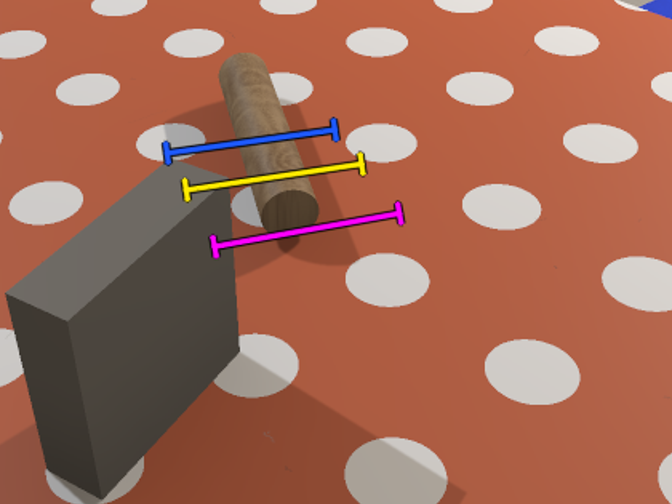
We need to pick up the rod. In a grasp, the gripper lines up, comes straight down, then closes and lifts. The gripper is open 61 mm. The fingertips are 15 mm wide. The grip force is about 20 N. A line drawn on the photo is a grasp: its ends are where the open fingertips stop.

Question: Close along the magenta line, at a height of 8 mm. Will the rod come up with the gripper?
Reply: No
